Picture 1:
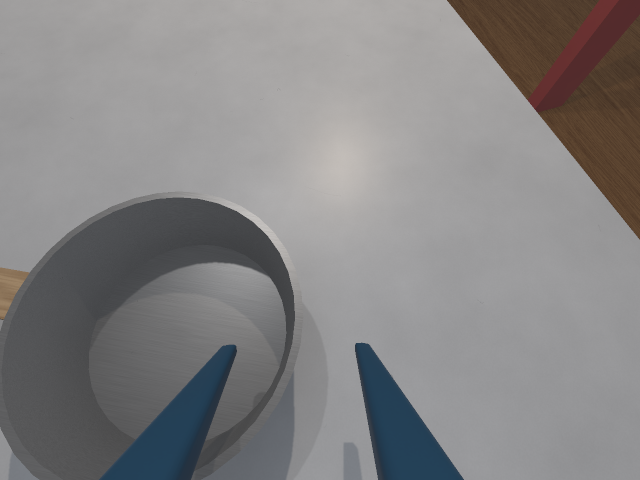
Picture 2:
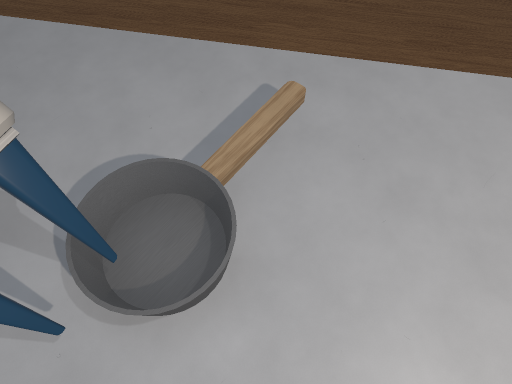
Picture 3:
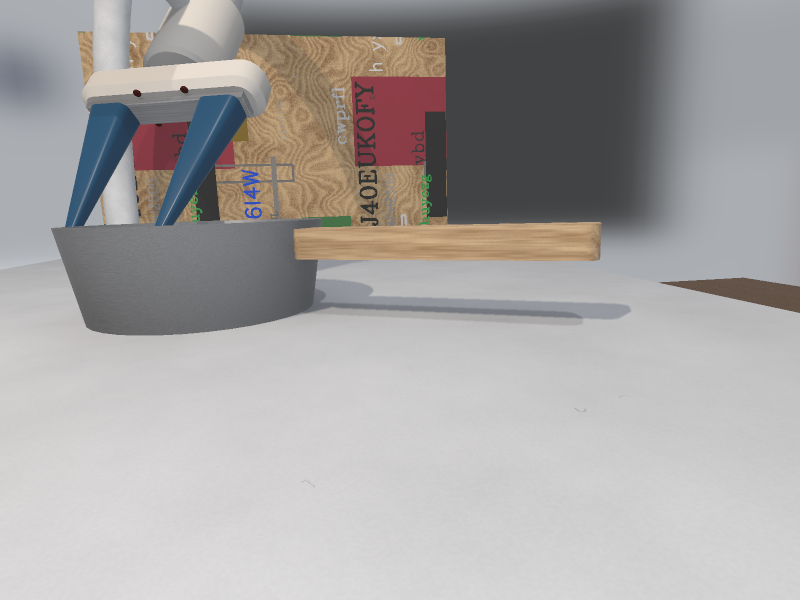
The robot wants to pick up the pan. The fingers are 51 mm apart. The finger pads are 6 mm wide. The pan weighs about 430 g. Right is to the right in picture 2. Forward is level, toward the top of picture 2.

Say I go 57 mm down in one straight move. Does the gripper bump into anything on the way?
Yes
